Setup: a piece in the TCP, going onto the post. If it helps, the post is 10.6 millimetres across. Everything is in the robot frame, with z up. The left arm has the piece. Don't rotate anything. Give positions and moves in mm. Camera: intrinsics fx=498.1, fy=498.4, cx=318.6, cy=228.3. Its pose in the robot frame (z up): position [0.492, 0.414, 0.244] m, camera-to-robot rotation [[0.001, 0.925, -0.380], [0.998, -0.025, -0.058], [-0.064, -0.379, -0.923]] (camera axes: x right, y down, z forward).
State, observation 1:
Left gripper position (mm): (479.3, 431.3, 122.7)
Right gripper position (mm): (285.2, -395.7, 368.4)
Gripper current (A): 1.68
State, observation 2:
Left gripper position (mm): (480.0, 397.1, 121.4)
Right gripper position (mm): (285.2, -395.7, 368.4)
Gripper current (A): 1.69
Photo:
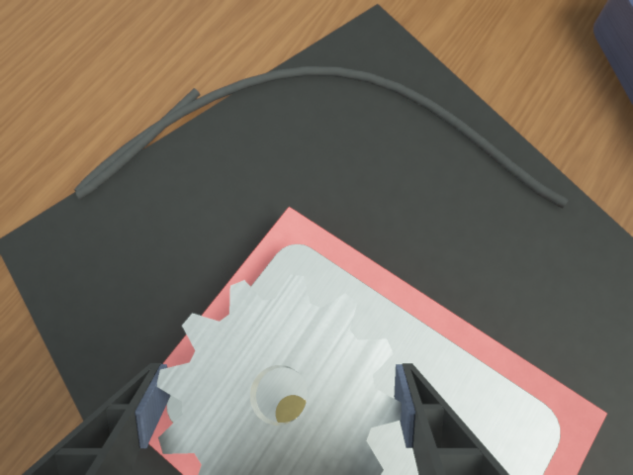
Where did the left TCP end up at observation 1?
(479.3, 431.3, 122.7)
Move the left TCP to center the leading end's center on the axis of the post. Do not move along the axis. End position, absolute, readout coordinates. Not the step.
(482.8, 395.4, 121.4)
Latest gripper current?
1.69 A
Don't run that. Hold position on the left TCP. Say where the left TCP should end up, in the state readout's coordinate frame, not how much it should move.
(480.0, 397.1, 121.4)
